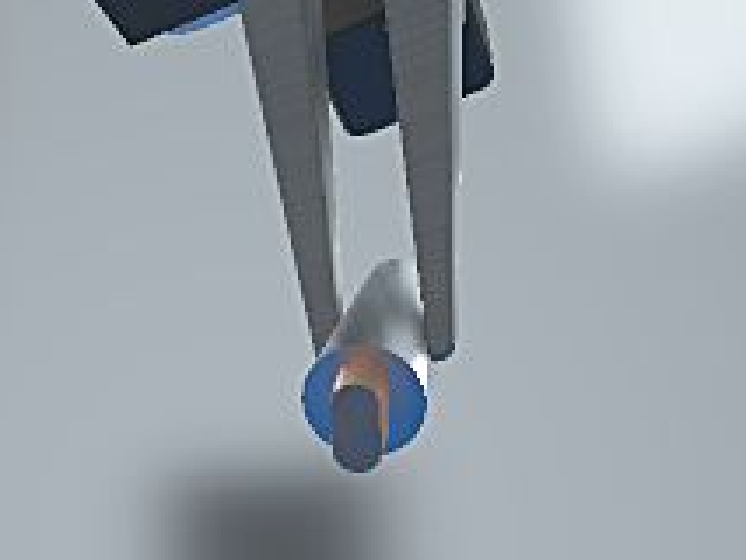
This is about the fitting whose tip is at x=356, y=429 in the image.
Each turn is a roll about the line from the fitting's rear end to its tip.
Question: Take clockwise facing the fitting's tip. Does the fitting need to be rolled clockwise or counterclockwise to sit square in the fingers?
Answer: counterclockwise
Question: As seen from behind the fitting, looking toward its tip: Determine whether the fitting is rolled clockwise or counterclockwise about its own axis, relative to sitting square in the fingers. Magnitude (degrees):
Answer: 17.3° counterclockwise
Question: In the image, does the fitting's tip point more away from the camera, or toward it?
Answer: toward
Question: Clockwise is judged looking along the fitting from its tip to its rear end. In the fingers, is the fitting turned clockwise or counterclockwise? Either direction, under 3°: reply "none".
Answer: clockwise
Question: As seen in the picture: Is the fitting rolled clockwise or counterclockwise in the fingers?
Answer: clockwise
